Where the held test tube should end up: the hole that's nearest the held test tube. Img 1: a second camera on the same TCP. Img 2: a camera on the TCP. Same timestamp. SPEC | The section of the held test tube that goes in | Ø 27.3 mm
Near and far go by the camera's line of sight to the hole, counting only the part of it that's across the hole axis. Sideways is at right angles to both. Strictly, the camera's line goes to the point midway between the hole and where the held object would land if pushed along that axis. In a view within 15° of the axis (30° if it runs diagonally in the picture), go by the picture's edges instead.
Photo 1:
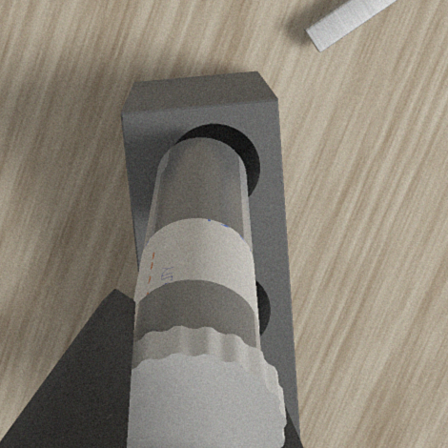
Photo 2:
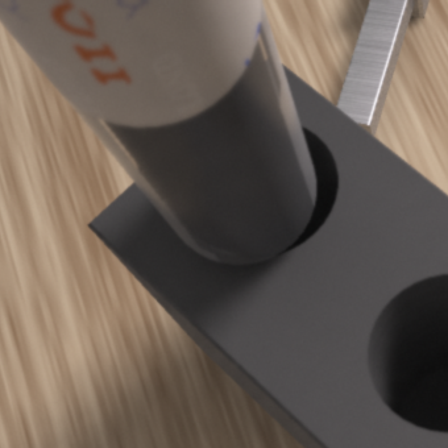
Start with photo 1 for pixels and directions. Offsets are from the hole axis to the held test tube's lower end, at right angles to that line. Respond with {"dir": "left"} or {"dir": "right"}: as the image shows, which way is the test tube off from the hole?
{"dir": "left"}
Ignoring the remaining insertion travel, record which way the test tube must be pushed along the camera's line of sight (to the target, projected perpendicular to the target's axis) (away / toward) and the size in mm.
Toward, 0.6 mm
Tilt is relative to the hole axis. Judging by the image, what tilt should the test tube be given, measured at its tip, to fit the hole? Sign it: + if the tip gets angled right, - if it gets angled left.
-4°
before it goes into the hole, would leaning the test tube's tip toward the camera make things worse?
yes
